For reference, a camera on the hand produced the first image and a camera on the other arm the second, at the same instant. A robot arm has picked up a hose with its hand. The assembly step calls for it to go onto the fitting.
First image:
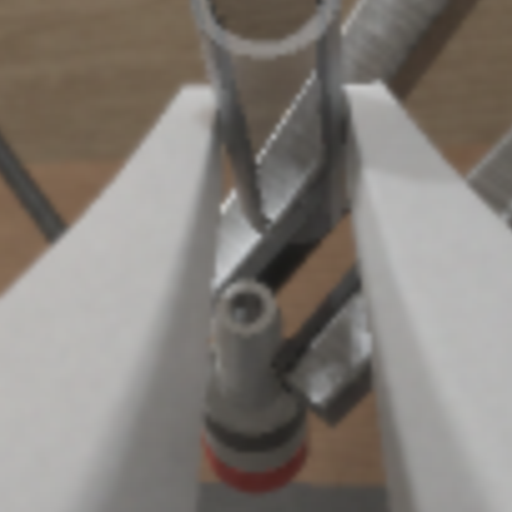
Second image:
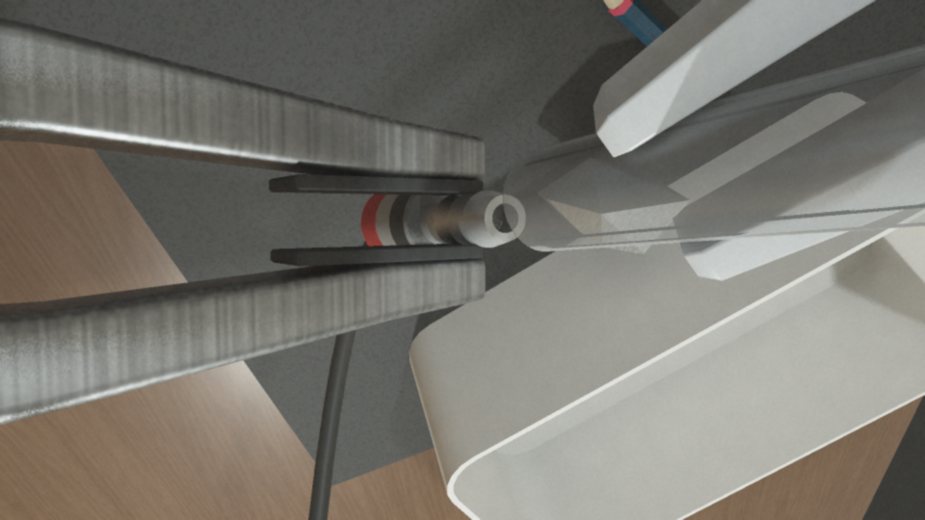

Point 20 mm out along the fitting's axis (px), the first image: [240, 235]
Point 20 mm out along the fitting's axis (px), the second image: [580, 215]
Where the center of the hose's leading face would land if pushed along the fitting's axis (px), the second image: [463, 207]
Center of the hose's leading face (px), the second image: [542, 200]
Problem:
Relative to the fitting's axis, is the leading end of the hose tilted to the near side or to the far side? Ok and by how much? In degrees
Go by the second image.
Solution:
Near side, 8 degrees
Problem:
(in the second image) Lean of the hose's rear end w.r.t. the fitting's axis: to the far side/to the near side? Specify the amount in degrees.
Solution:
Far side, 8 degrees
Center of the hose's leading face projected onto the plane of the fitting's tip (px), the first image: [294, 276]
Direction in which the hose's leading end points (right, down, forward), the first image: [0.07, 0.42, 0.90]
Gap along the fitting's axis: 22.1 mm
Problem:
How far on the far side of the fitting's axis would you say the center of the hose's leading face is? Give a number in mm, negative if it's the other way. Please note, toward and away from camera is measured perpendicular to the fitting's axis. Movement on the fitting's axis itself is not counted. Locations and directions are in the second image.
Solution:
-7.1
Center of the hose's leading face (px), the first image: [293, 193]
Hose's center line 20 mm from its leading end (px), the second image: [675, 178]
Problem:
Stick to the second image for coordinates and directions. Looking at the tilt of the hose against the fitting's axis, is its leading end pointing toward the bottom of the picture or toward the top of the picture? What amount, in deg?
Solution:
Down, 3 degrees
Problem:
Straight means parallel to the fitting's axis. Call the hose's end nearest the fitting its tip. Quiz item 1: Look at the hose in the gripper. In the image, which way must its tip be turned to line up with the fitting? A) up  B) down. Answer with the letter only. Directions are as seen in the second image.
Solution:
A
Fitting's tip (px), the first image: [246, 307]
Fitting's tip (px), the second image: [505, 218]
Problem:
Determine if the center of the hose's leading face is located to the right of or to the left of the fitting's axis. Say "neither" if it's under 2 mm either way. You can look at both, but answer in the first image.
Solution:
Right
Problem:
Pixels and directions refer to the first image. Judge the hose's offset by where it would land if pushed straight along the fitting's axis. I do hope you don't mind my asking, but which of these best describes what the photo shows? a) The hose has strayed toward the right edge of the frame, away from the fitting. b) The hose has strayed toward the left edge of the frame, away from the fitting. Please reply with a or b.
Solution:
a
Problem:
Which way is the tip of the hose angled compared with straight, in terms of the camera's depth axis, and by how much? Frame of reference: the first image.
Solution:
Away from the camera, 8°
